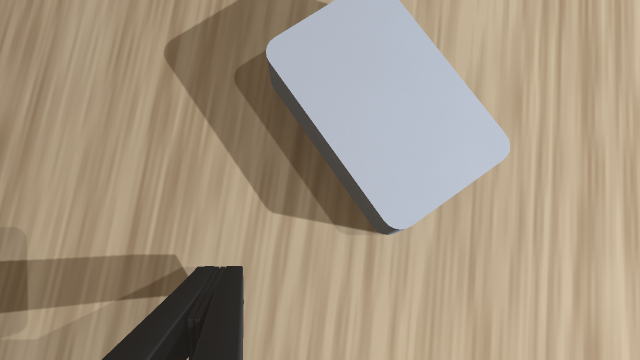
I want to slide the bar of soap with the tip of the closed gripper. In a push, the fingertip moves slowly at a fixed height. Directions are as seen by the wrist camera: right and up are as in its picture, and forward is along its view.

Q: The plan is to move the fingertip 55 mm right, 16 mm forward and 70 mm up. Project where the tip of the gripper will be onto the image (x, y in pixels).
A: (381, 83)

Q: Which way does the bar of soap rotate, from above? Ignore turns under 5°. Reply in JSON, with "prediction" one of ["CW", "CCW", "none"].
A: {"prediction": "CW"}

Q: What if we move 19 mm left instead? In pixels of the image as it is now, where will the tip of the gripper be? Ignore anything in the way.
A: (163, 284)
